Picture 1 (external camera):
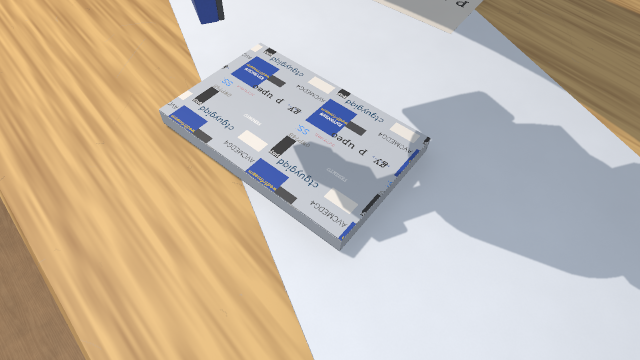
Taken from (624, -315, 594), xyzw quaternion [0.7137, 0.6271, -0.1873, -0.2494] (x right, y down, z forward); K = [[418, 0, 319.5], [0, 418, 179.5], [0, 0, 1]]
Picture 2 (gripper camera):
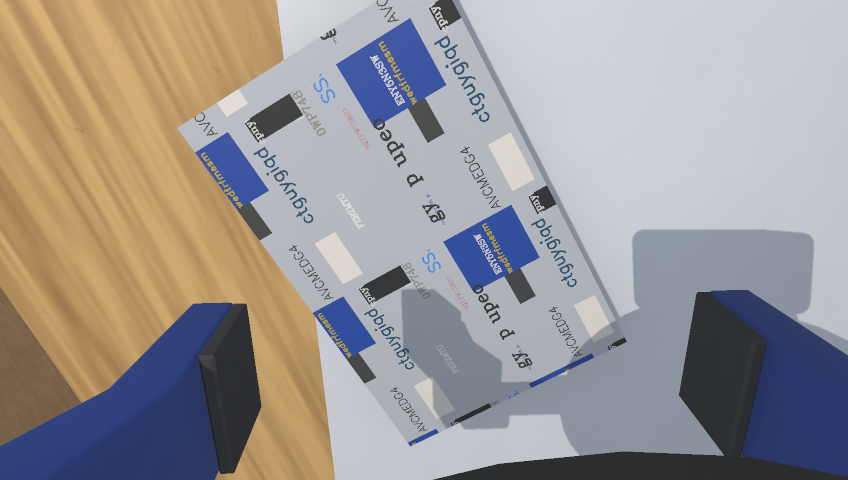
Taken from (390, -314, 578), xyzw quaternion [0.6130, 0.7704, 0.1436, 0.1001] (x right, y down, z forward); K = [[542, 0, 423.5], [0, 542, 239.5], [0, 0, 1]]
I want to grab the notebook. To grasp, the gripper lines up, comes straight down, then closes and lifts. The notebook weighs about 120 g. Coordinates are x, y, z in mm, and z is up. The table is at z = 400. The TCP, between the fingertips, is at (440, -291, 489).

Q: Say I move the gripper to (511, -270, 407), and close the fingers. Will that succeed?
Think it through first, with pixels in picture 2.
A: Open fingertips: (346, 406) and (560, 400)
Their height above the table: 7 mm
Way in: clear.
The fingers overlap it by 5 mm from their tips.
They meet a corner or a slope.
That's too steep for friction to hold.
Answer: No.

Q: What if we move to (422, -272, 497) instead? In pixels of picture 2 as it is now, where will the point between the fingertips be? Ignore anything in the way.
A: (616, 304)
